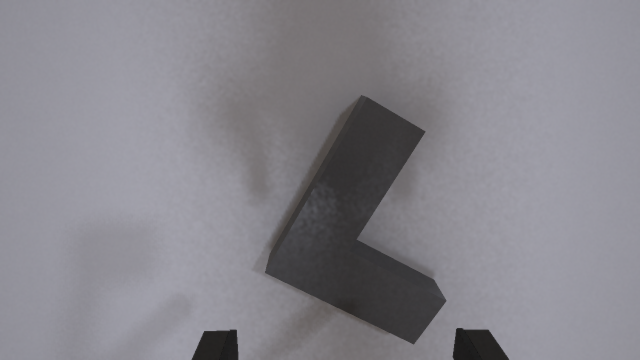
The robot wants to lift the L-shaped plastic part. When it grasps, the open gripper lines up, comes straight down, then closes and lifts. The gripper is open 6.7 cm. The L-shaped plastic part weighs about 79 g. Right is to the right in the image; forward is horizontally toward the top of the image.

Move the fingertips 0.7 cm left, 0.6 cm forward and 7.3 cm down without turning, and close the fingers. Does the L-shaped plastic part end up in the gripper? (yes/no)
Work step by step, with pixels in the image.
Open fingertips: [253, 230] and [386, 229]
Their height above the table: 0.7 cm
Way in: clear.
The fingers overlap it by 1.2 cm from their tips.
Width at the pads: 3.9 cm
Once gripped, the pads press on it about 20° from head-on.
Weight: about 79 g
Center of mass: [355, 234], 1.7 cm horizontally from the middle of where it's gripped
The pads can hold that.
Answer: yes

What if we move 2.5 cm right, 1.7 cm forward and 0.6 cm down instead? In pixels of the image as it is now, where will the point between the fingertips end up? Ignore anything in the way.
[424, 283]

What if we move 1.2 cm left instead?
[306, 342]
